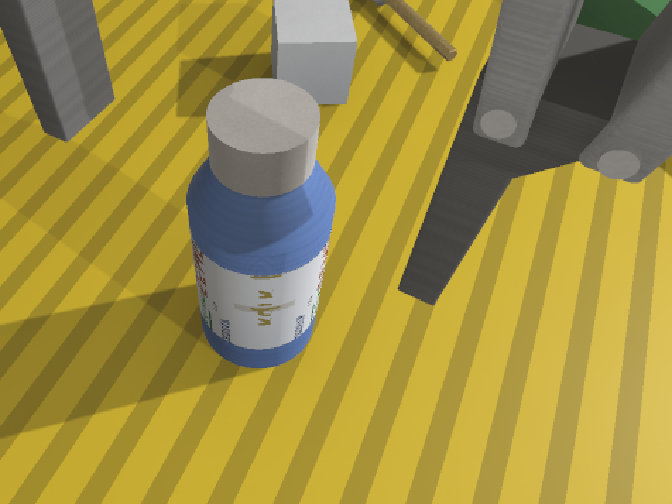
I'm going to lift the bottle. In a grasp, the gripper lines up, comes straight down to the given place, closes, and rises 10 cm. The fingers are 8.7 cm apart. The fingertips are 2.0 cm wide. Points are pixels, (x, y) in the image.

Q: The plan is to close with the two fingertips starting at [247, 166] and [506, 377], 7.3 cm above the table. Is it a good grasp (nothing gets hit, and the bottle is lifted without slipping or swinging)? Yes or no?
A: No
